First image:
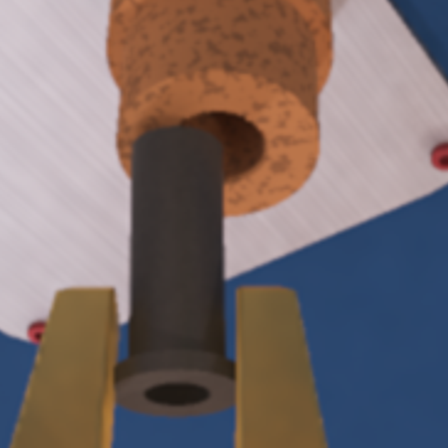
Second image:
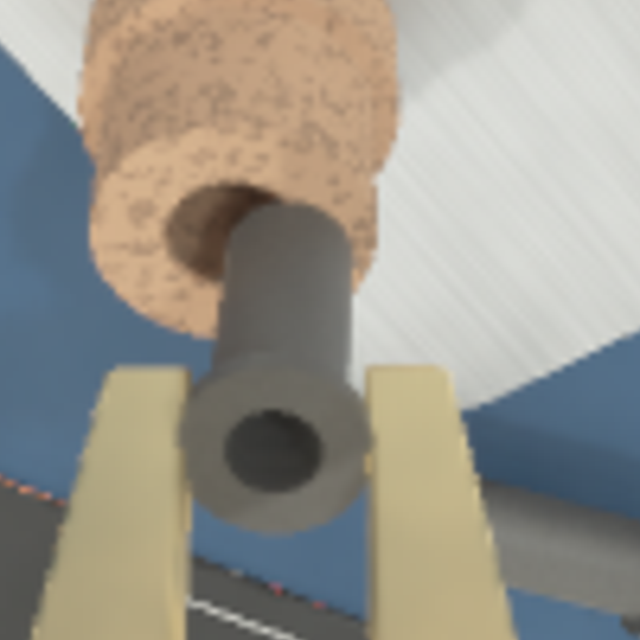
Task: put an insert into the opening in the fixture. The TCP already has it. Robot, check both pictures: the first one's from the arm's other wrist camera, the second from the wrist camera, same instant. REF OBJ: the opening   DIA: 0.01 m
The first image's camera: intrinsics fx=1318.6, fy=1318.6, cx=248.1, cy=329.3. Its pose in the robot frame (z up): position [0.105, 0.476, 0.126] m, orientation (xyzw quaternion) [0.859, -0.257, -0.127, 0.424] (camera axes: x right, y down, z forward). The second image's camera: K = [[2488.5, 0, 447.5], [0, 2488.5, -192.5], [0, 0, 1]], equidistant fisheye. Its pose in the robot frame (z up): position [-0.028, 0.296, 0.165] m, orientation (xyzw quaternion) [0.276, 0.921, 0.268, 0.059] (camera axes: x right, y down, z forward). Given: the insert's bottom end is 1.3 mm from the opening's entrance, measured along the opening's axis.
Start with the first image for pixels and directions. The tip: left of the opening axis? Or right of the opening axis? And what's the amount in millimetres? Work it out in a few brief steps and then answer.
Tip at [177, 150], opening at [218, 148]
Gap along the axis ≈ 1.3 mm
Pushed straight in, it lands at [177, 141]
Its miss has a component of 40.7 px left
Scale that way ≈ 9.51 px/mm
Offset = 40.7 / 9.51 = 4.3 mm
So: 4.3 mm left
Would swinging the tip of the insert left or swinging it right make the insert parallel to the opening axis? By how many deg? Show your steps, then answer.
Tip at [177, 150]
20 mm back along its center line: [177, 326]
If it were straight, that would be at [170, 300]
The difference has a component of 7.3 px right
At about 10.35 px/mm, that's 7.3 / 10.35 = 0.7 mm
Its rear end leans asin(0.7 / 20) = 2° that way, so its tip points left
So: 2° right
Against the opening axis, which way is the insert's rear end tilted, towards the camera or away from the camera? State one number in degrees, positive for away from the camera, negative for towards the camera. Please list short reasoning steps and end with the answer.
If it were straight, the insert would be seen about 45° from end-on
It's seen about 59° from end-on
Its rear end leans 59 - 45 = 14° away from the camera, so its tip points towards the camera
So: 14
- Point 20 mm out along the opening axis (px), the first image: [215, 295]
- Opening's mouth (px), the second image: [232, 236]
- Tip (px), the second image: [289, 258]
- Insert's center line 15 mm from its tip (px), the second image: [281, 359]
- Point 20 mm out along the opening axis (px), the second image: [224, 428]
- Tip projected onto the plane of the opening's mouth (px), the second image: [289, 246]
